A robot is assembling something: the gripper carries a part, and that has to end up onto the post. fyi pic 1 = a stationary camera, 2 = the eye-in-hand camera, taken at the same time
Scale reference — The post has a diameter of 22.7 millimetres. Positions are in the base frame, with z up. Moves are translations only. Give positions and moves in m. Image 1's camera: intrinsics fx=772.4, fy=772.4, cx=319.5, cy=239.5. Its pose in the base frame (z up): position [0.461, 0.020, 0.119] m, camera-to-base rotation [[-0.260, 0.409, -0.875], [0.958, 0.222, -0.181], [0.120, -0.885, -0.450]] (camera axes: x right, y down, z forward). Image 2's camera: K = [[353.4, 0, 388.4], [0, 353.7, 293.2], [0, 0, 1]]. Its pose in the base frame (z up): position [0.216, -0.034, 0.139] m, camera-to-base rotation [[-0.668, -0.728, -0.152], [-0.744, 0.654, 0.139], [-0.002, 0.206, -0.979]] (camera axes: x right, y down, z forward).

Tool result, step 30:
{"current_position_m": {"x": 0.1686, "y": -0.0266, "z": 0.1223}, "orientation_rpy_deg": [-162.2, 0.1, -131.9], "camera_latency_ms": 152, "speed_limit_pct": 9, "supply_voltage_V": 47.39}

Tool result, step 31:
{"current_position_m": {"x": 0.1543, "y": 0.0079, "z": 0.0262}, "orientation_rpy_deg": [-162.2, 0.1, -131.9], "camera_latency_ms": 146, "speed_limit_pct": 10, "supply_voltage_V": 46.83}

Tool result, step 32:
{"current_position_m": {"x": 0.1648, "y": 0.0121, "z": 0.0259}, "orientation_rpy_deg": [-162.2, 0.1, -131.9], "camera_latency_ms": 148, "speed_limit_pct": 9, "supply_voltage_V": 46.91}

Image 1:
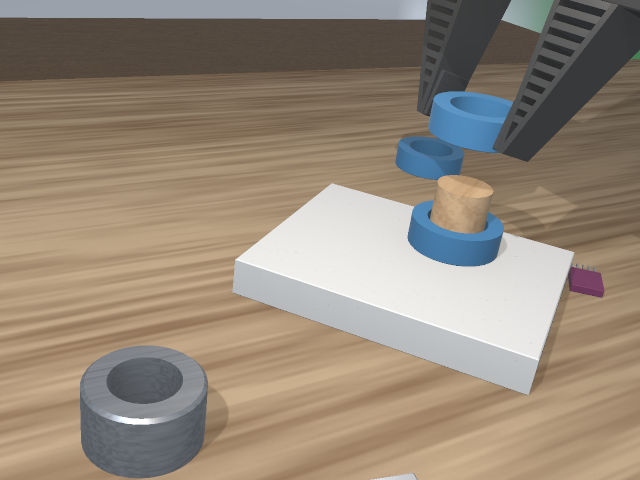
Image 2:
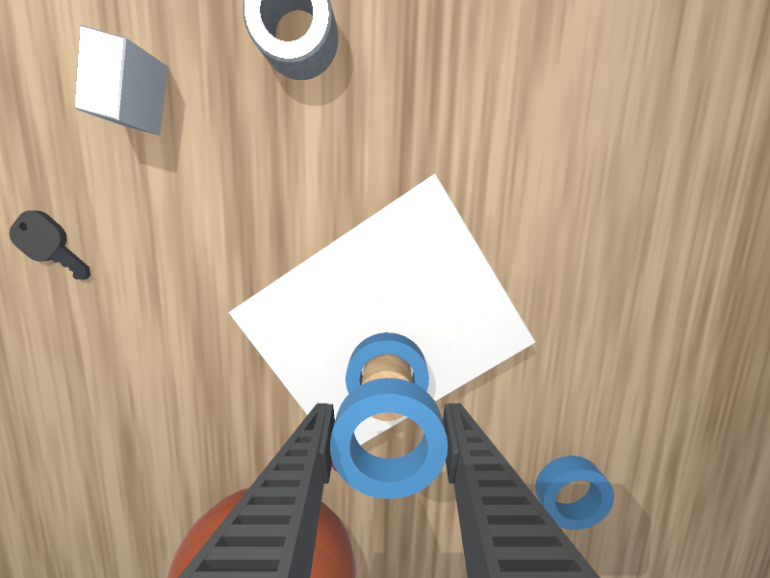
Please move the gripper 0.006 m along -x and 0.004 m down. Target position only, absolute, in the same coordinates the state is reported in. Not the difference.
{"x": 0.1588, "y": 0.0121, "z": 0.0219}
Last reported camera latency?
148 ms
